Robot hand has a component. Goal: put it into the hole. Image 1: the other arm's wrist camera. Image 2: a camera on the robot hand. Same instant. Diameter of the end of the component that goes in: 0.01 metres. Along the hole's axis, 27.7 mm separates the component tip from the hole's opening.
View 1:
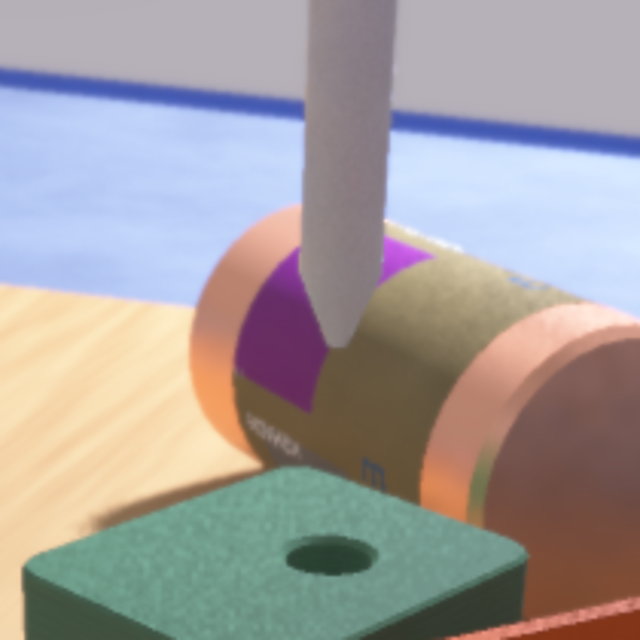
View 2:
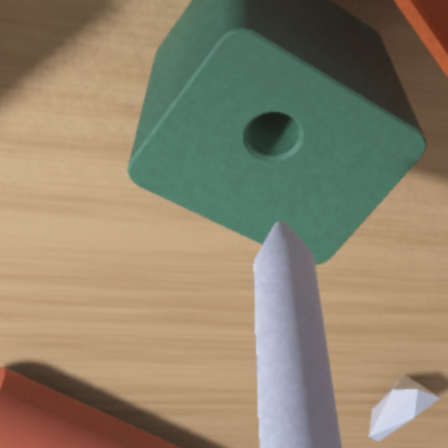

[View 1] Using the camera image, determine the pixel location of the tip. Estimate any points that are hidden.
x=337, y=344

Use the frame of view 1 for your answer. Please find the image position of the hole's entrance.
x=328, y=554

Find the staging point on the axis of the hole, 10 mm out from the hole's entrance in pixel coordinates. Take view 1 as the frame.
x=331, y=481

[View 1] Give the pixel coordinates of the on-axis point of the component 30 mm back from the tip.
x=349, y=89

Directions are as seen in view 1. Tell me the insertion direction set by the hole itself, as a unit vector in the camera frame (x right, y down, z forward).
[-0.04, 0.90, 0.44]

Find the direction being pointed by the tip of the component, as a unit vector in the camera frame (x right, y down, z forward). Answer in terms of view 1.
[-0.04, 0.90, 0.44]

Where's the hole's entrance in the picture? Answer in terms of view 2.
x=273, y=136

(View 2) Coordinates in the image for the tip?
x=280, y=226

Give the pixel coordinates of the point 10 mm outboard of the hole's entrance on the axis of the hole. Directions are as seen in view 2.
x=275, y=165

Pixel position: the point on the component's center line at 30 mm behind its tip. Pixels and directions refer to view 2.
x=294, y=379

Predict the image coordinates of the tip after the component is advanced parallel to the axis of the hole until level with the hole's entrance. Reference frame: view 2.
x=273, y=136

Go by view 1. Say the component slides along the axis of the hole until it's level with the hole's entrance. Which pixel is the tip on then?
x=328, y=554
